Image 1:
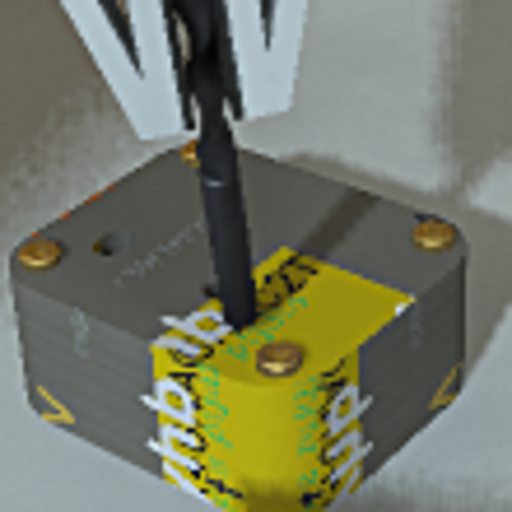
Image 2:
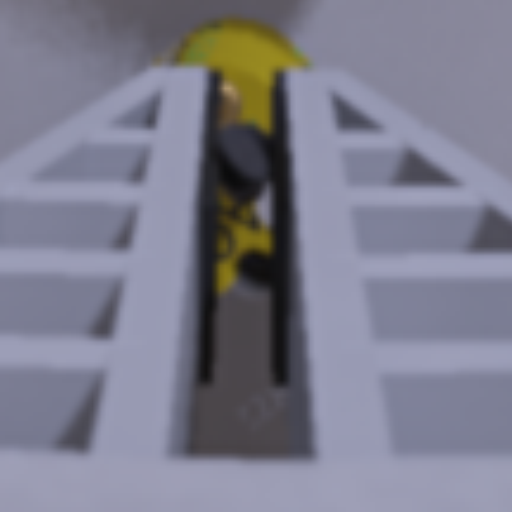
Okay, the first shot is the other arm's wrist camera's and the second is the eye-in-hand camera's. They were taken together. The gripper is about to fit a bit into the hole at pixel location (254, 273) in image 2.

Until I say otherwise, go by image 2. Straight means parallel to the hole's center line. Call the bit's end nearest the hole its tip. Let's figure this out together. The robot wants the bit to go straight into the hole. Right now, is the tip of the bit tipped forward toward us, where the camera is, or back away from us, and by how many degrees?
Back away from us, 20 degrees.
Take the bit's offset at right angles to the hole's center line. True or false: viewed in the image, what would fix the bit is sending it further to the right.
True
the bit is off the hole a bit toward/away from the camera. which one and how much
toward, 9.6 mm
